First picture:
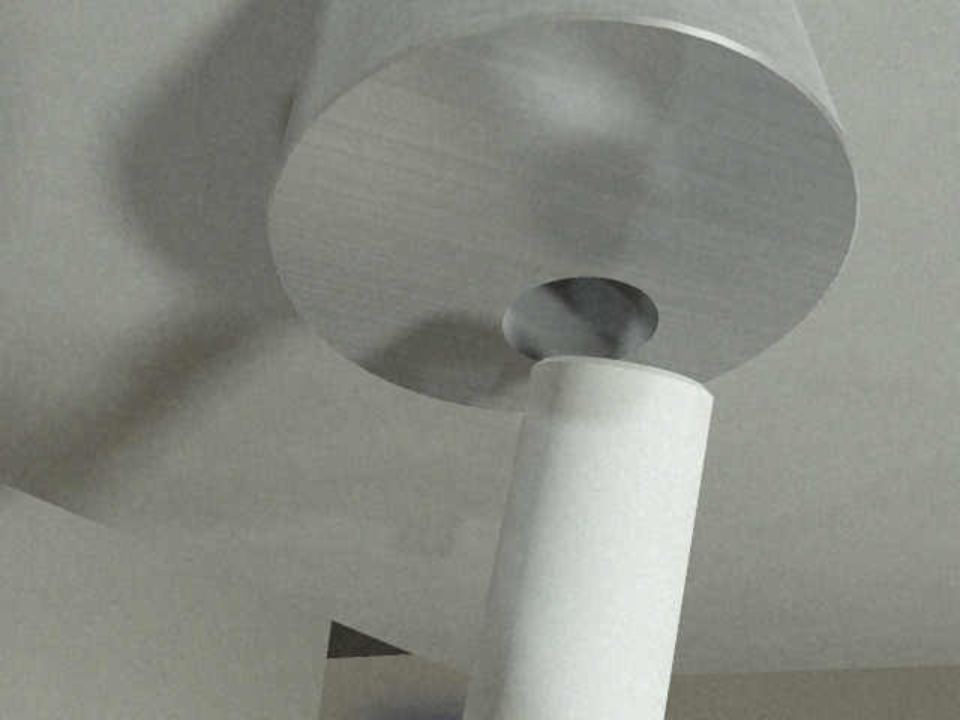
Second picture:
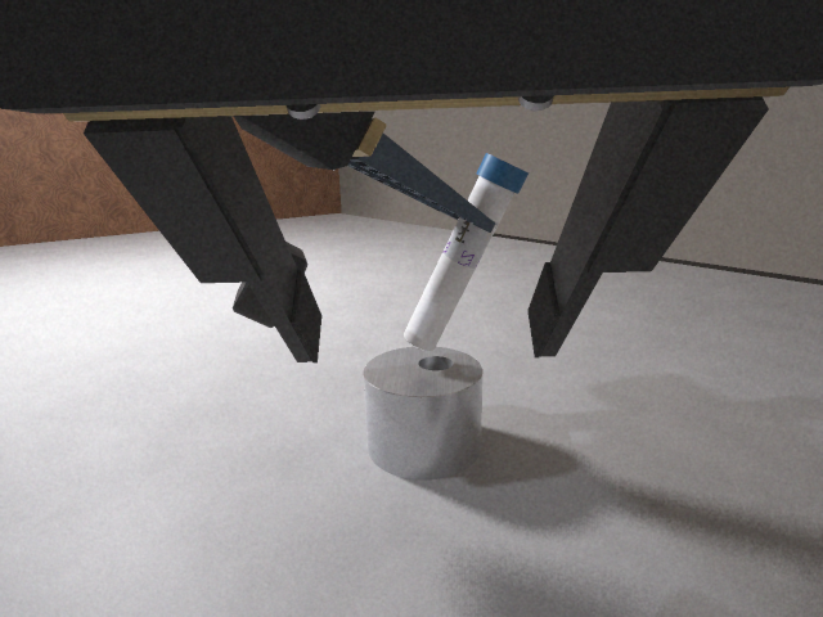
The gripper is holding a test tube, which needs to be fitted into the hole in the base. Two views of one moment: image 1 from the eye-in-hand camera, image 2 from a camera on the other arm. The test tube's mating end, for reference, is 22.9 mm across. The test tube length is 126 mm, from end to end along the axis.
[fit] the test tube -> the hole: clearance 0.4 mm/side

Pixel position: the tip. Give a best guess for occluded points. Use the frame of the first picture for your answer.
[621, 376]

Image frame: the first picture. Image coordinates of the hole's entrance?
[579, 326]

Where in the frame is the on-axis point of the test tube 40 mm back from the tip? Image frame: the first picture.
[564, 701]

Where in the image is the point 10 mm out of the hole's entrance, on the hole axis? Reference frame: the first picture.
[583, 381]

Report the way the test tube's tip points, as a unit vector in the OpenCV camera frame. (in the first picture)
[0.20, -0.97, 0.16]

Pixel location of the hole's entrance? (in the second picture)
[435, 363]

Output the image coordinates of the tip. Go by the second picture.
[418, 341]

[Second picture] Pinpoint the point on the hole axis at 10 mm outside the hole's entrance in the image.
[435, 349]

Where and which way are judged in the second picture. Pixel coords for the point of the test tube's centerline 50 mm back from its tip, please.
[451, 276]

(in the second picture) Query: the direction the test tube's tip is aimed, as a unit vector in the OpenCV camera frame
[-0.40, 0.85, 0.34]

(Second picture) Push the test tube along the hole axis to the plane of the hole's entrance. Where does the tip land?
[419, 363]

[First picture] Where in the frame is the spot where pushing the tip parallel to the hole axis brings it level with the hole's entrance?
[612, 282]

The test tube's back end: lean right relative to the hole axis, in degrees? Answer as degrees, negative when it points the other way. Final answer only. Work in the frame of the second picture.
25

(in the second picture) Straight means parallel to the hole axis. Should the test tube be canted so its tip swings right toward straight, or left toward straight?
Right

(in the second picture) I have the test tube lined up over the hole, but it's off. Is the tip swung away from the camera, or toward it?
Away from the camera.

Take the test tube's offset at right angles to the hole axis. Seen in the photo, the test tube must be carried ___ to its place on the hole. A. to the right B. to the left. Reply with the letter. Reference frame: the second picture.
A

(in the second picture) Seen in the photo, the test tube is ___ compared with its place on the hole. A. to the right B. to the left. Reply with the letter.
B

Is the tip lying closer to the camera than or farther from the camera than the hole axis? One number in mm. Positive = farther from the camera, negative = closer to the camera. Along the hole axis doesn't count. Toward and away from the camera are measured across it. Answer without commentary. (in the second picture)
0
